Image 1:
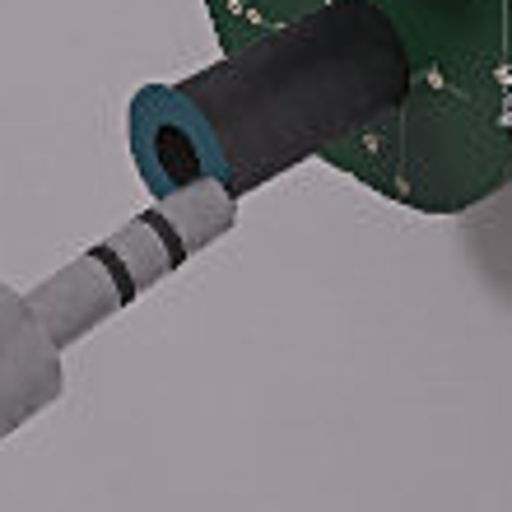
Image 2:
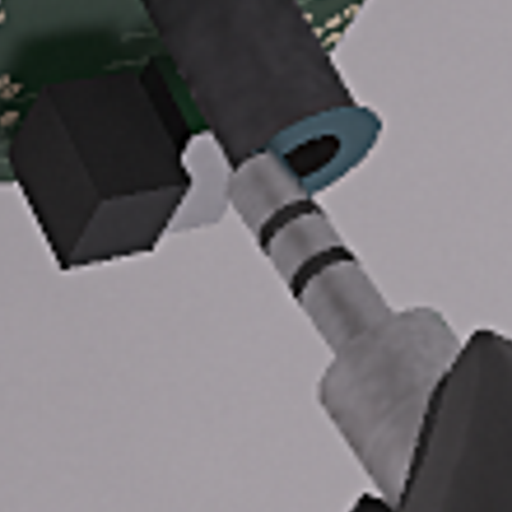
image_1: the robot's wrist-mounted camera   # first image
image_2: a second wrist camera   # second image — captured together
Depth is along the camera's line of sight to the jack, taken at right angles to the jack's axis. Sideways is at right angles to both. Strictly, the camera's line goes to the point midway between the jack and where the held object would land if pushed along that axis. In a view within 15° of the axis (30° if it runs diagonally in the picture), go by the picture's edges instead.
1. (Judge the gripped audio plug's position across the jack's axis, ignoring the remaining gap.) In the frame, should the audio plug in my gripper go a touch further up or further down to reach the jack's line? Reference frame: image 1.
up
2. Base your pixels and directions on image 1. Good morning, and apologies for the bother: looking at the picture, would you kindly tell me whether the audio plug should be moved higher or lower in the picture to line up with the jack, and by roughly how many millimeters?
Higher, by 3 mm
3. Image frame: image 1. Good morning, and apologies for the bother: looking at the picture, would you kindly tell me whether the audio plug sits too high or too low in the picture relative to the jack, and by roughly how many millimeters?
Too low, by 3 mm
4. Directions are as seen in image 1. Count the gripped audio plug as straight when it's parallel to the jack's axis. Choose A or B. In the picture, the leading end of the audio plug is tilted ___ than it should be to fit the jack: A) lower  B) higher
B
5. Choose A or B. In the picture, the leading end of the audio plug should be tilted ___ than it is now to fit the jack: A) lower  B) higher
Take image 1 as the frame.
A
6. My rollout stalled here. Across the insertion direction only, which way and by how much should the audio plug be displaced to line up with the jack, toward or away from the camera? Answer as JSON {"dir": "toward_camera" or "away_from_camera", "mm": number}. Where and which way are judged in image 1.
{"dir": "away_from_camera", "mm": 2}
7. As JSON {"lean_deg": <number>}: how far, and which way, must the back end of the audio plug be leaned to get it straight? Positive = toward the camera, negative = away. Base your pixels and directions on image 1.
{"lean_deg": 5}
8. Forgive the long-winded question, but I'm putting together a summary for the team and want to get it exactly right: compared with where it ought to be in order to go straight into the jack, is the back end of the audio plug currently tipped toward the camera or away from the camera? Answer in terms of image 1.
Away
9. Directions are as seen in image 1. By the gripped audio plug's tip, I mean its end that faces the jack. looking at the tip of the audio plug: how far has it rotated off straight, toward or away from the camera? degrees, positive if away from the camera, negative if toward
-5°
